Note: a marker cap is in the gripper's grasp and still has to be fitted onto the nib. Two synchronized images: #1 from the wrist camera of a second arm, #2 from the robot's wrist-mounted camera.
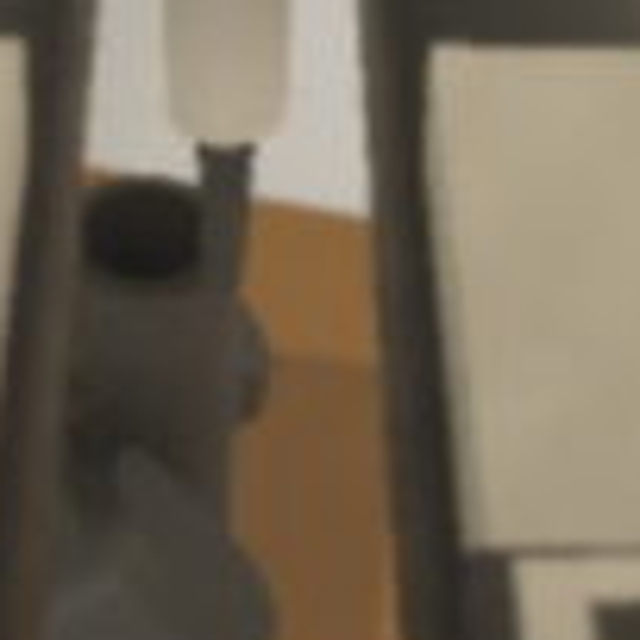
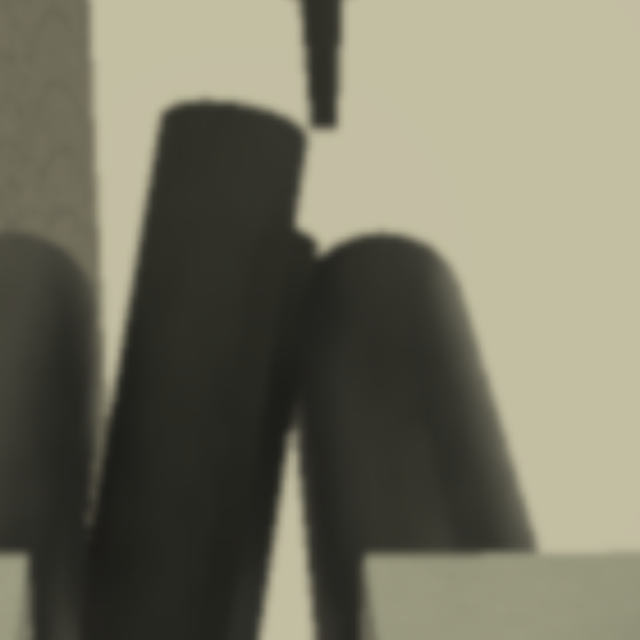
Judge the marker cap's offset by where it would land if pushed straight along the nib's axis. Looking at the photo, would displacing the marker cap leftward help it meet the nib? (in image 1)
No
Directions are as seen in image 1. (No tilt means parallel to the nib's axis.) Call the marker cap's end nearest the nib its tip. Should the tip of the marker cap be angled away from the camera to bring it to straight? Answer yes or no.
yes
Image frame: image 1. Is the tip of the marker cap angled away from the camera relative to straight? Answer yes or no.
no
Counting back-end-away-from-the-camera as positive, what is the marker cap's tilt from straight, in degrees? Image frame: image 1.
9 degrees
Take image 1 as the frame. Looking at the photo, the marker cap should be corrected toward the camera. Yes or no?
Yes
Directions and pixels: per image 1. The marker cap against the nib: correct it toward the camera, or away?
toward the camera
